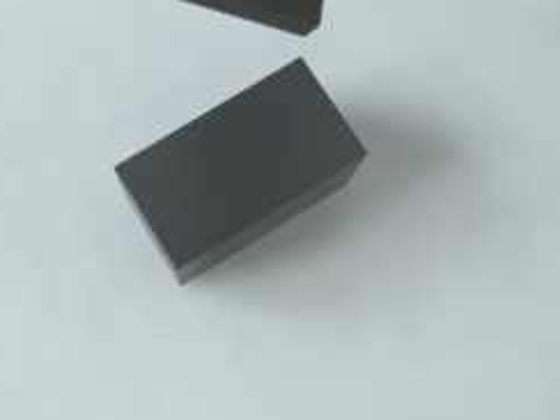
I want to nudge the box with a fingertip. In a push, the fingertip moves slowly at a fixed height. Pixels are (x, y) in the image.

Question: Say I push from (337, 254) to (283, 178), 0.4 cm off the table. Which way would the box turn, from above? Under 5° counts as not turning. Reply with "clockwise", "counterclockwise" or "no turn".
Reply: counterclockwise
